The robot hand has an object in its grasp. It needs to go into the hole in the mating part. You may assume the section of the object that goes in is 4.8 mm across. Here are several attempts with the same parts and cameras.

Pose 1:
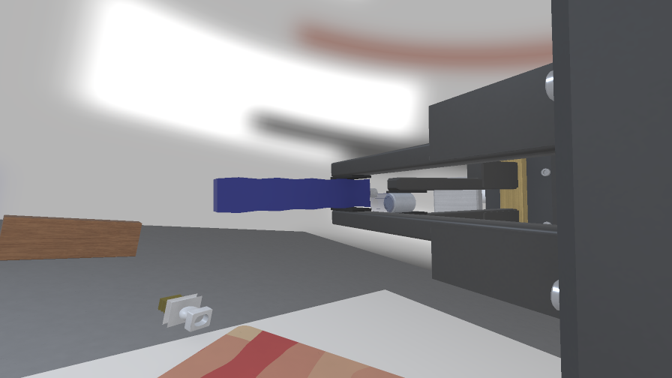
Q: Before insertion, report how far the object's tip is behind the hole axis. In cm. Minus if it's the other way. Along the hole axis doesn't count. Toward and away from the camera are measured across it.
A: -0.05

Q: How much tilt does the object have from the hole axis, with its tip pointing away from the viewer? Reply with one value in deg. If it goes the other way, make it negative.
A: 4

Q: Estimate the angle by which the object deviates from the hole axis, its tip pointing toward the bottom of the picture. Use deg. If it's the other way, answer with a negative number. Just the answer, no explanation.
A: 0
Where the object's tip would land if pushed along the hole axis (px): [375, 192]

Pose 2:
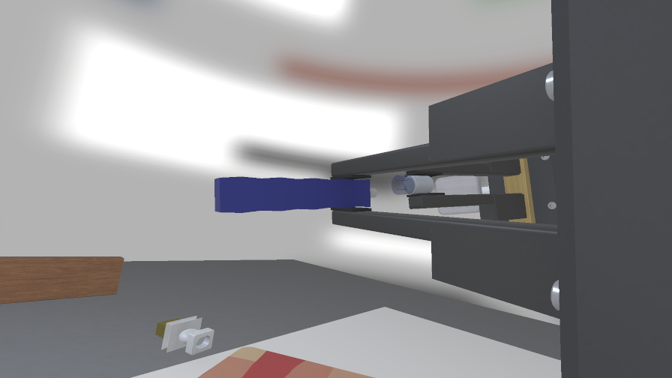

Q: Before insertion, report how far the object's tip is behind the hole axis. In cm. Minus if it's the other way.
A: -0.03

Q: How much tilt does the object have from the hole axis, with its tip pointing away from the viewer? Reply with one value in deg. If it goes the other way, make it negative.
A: 4

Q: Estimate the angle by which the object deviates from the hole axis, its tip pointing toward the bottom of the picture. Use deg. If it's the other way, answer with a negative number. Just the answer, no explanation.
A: 0
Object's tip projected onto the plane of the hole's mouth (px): [397, 192]
